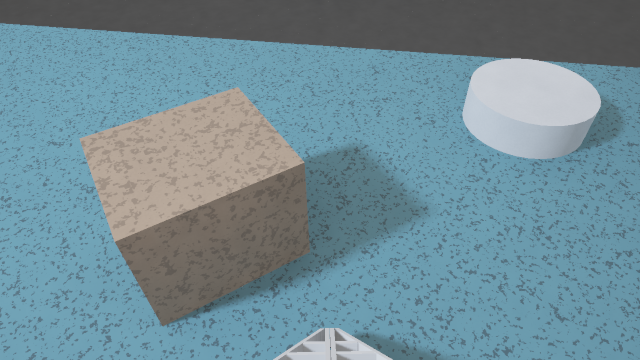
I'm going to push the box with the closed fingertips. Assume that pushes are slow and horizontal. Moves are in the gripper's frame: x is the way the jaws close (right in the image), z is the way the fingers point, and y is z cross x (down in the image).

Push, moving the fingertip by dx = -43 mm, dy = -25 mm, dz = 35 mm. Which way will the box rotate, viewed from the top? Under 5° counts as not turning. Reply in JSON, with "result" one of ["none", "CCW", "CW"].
{"result": "none"}

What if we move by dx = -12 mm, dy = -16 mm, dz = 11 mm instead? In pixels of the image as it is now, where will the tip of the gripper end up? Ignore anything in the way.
(296, 283)
